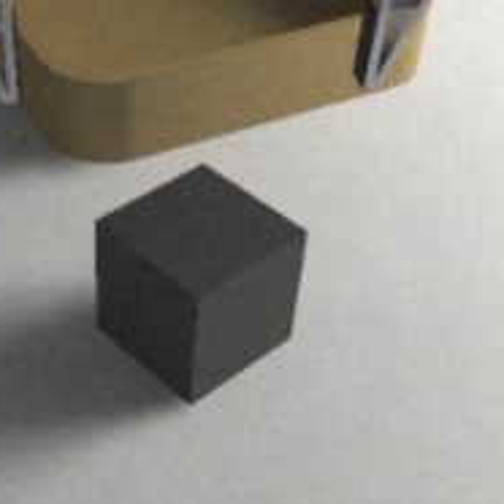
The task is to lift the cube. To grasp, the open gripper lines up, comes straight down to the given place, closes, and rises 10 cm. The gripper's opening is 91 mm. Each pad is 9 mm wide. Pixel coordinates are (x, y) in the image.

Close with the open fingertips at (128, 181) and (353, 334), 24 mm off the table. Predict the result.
It's held firmly, and lifts cleanly.
